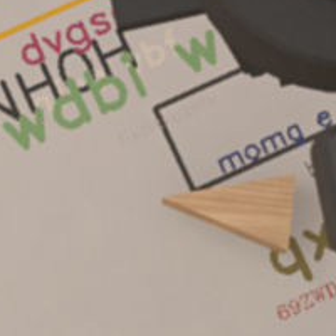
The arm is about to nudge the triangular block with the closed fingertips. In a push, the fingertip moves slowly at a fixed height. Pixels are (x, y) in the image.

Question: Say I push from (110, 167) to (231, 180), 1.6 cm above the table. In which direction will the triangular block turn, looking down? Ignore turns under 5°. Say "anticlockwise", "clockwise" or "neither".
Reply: neither
